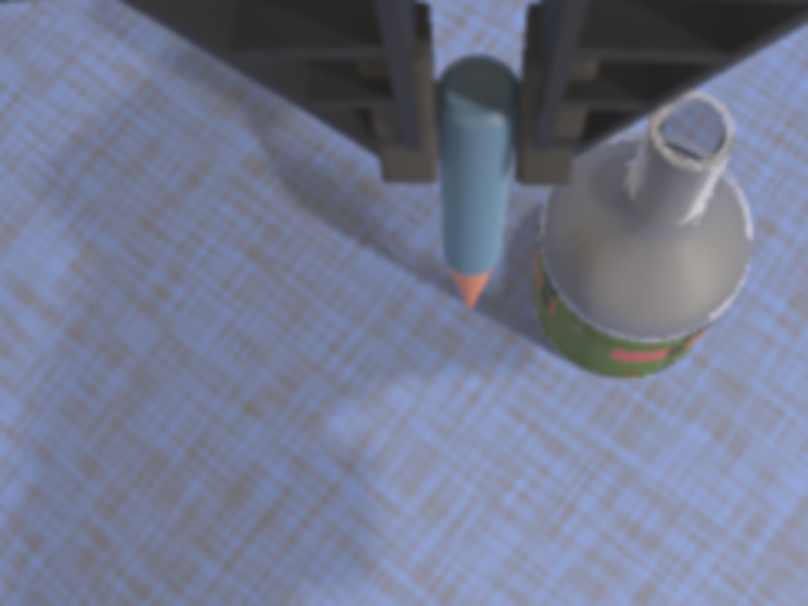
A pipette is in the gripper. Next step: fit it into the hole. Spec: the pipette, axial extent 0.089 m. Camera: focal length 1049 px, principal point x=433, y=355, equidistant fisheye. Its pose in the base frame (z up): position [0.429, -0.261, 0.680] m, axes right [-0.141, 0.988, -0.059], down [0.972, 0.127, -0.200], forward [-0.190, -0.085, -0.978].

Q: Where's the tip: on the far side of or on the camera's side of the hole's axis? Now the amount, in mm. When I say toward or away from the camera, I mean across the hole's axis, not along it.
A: 45.6 mm to the camera's side
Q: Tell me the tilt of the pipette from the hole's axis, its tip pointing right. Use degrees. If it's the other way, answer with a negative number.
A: -2.0
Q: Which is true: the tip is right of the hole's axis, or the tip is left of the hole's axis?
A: Left
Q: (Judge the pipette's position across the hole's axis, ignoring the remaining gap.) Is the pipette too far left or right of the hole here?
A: left
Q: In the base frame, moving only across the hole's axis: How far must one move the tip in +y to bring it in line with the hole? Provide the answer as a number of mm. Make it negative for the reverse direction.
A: 38.7
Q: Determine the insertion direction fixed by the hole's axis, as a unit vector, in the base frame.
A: [0.00, 0.00, -1.00]
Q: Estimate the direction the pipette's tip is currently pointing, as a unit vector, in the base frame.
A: [0.00, -0.04, -1.00]
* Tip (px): x=469, y=303
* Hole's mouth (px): x=692, y=128
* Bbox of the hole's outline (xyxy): [658, 97, 726, 160]
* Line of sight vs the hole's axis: 26.1 degrees
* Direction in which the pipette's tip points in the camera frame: [0.02, 0.20, 0.98]
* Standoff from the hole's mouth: 1.4 mm
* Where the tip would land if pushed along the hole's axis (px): x=469, y=305
